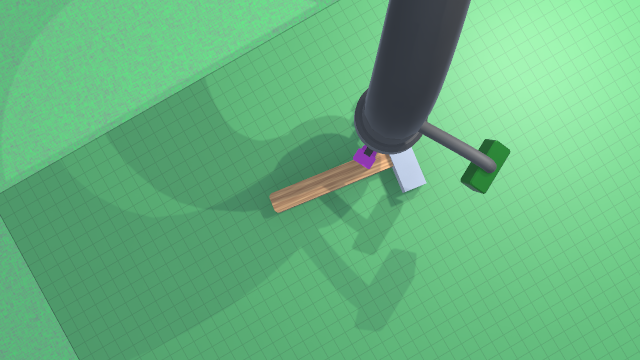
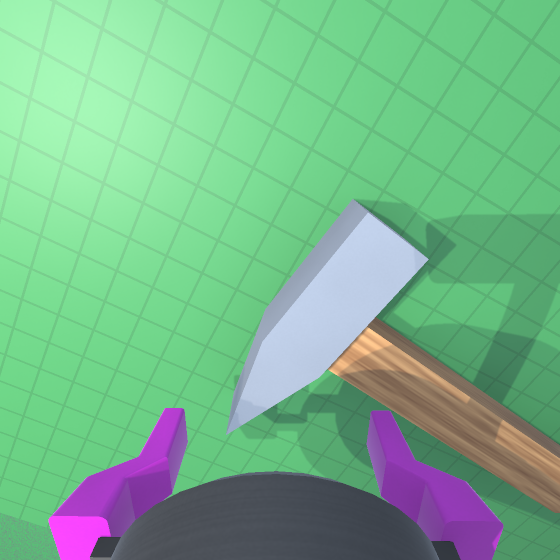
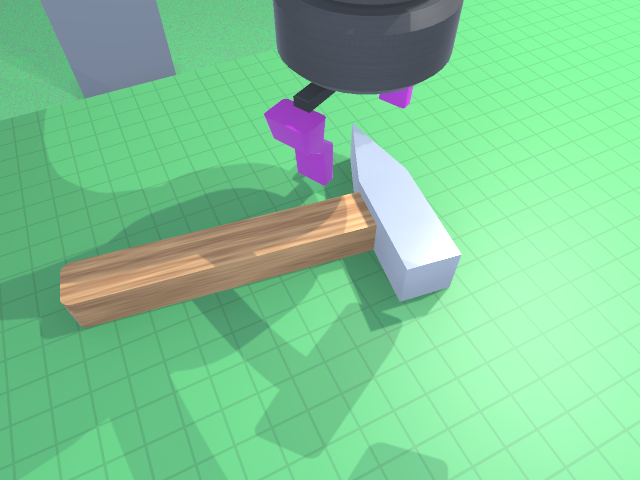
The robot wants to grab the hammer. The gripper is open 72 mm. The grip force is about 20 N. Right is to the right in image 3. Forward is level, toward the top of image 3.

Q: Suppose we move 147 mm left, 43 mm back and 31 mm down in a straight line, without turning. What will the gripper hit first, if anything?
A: The hammer
